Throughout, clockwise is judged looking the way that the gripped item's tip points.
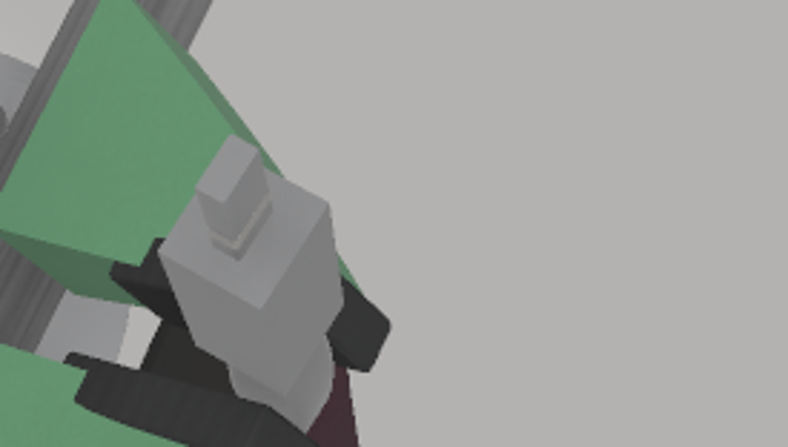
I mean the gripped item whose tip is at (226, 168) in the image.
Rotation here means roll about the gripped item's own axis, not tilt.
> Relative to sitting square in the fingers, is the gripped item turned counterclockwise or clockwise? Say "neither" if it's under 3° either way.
Counterclockwise
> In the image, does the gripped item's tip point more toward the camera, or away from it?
Toward
